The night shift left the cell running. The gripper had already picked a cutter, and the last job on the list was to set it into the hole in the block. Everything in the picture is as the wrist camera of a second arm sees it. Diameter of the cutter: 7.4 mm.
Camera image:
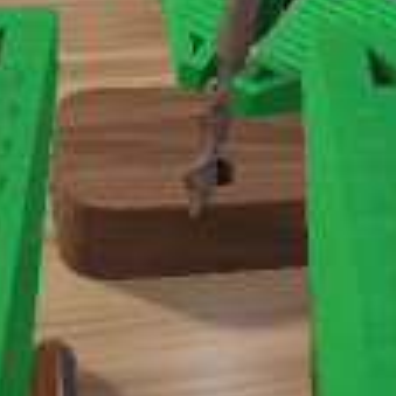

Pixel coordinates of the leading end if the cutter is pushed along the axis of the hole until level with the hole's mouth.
(194, 206)
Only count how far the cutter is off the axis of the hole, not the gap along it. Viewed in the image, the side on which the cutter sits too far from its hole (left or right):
Left
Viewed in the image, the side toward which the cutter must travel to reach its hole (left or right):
Right
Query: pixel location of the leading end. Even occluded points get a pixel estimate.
(194, 206)
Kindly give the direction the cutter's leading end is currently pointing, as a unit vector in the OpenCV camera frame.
[-0.12, 0.78, 0.61]
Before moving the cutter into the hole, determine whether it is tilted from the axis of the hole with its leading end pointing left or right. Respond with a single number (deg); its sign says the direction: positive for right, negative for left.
-1
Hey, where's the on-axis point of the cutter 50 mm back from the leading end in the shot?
(233, 38)
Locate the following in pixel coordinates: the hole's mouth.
(218, 171)
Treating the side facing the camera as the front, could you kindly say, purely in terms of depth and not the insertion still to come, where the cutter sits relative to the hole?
In front of it
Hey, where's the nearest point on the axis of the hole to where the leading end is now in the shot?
(218, 170)
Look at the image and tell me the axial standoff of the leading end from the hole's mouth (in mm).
0.2 mm
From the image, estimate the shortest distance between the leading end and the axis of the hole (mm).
13.6 mm
